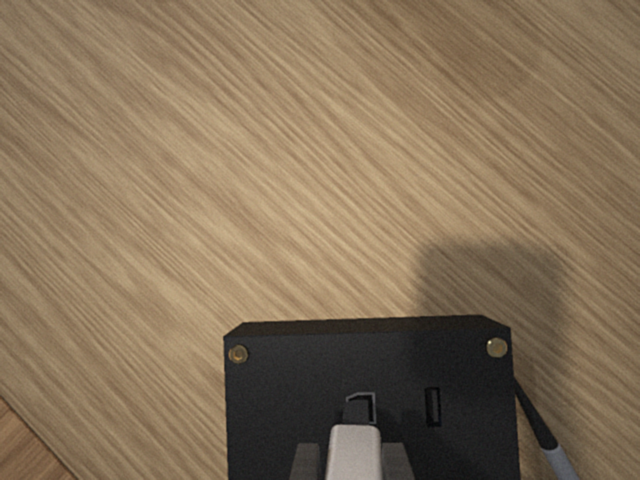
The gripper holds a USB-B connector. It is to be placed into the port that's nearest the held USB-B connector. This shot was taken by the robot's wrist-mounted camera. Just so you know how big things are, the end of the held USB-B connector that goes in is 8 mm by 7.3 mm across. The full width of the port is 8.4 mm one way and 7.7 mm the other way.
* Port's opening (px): x=360, y=408
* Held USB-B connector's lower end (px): x=356, y=411
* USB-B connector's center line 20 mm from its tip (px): x=355, y=466
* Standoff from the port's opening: 1.7 mm
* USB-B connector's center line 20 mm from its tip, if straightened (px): x=360, y=455
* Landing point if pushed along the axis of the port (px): x=356, y=408
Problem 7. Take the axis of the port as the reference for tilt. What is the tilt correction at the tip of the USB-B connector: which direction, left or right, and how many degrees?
Left, 5°
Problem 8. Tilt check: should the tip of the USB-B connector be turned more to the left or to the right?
left
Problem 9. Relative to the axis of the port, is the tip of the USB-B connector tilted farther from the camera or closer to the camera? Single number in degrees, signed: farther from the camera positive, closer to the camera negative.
-8
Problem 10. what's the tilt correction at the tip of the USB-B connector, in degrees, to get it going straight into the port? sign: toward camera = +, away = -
-8°
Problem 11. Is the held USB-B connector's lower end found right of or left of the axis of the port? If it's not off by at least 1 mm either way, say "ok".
Left
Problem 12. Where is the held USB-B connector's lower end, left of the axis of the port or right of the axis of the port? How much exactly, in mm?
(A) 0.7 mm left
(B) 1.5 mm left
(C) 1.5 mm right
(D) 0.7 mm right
B
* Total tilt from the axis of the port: 9 degrees
